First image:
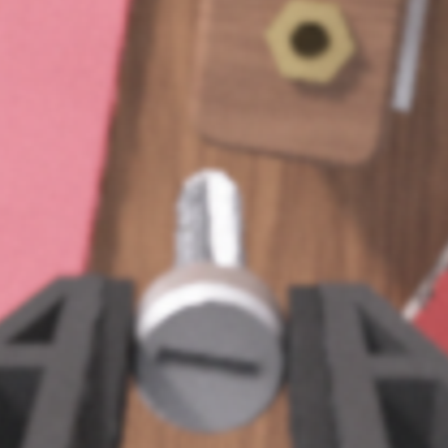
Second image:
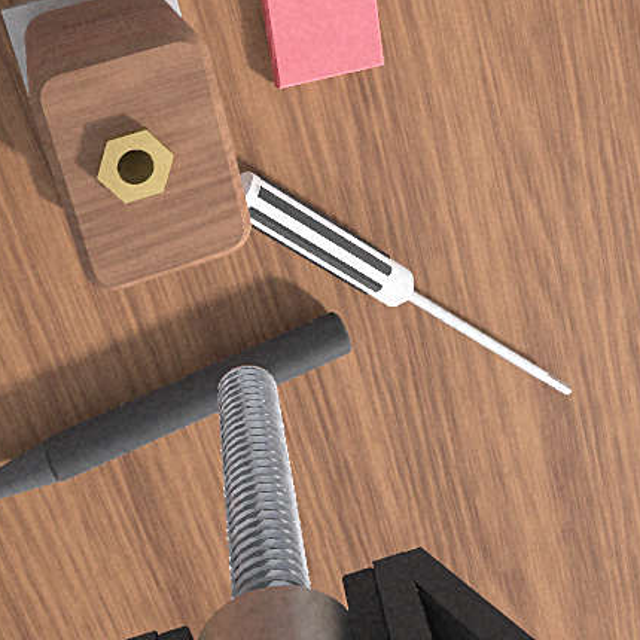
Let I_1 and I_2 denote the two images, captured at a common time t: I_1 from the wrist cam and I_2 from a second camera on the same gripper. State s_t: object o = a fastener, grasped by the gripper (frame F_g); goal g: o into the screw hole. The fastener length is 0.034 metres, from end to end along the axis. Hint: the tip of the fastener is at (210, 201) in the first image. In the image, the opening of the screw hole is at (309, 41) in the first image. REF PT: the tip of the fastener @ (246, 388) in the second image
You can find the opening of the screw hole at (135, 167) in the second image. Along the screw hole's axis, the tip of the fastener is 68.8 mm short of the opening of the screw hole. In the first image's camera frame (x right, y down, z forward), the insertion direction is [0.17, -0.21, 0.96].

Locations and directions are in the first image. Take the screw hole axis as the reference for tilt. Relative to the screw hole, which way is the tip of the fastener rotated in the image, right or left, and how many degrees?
Left, 10.2 degrees

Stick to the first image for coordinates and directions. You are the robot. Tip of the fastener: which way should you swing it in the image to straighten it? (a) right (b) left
a
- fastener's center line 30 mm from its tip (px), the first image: (210, 341)
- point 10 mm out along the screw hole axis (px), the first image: (302, 57)
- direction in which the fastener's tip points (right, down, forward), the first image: [-0.01, -0.21, 0.98]
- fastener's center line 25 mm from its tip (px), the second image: (272, 603)
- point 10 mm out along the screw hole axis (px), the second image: (143, 187)
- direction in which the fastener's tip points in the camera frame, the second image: [-0.08, -0.34, 0.94]
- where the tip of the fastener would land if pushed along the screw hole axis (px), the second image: (149, 162)
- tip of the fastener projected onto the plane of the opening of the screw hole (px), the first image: (293, 39)
